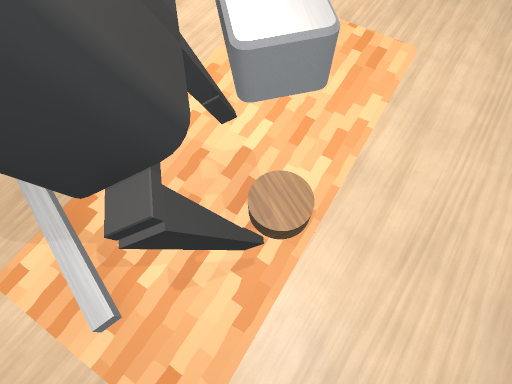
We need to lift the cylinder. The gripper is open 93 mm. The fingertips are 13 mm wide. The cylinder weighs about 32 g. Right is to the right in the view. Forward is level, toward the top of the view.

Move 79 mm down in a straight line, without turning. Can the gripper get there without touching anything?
No
